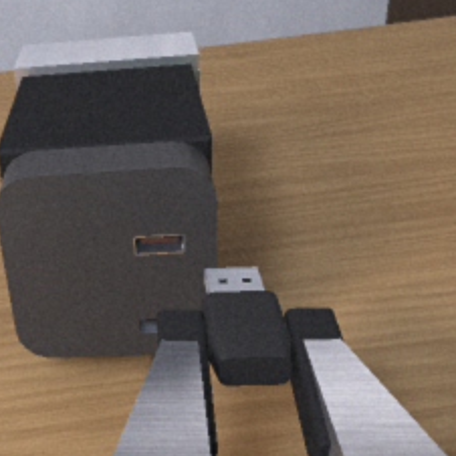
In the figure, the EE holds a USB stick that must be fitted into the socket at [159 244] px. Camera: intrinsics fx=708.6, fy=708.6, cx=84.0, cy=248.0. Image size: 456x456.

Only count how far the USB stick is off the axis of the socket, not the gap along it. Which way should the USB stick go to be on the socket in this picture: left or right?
left
